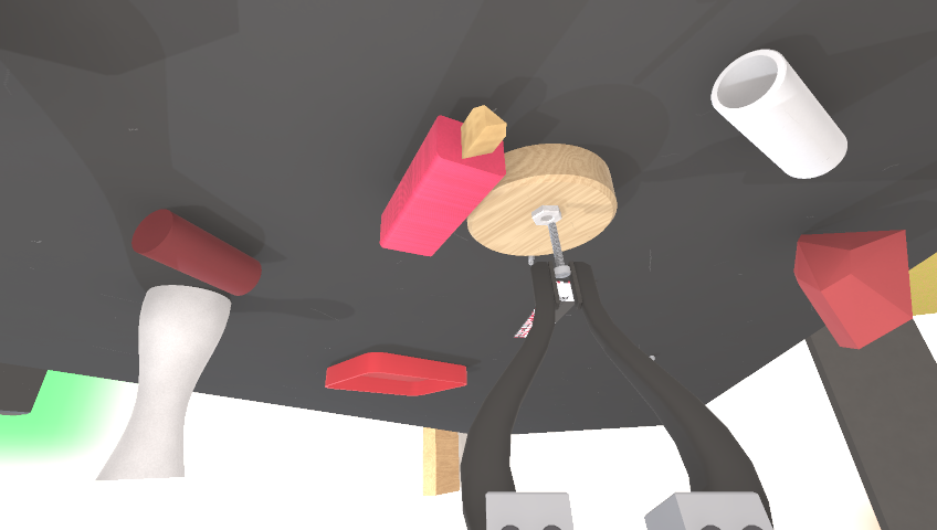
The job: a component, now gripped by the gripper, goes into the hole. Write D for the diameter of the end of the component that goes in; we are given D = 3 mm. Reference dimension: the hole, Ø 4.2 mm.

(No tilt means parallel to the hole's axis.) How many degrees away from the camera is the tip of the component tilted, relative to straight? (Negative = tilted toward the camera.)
-5°
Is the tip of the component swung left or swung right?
It's swung left.
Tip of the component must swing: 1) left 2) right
2
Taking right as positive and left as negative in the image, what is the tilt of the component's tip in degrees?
-3°
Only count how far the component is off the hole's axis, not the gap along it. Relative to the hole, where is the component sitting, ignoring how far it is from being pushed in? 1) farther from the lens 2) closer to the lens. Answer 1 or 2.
2
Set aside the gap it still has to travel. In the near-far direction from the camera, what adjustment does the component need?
Move it farther from the camera.
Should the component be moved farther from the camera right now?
Yes
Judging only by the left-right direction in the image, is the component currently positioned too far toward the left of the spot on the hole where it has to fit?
No
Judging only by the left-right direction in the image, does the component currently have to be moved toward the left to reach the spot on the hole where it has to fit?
Yes
